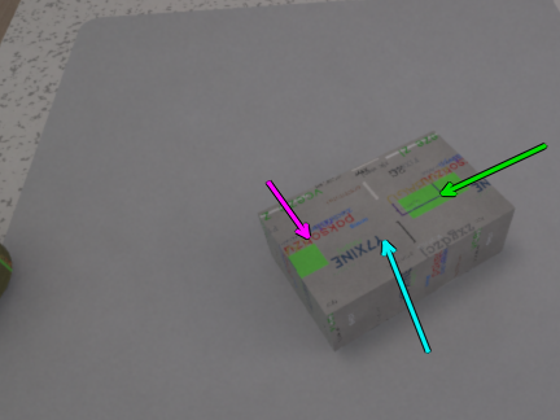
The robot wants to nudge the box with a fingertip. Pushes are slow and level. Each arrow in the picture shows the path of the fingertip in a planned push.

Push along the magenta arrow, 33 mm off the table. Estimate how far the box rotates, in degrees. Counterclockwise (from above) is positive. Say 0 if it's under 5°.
18
